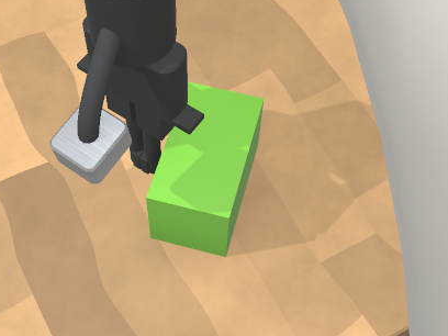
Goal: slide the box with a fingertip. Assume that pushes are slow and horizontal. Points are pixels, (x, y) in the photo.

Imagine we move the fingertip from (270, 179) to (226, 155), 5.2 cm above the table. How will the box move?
It slides, and turns counterclockwise by about 15° (seen from above).
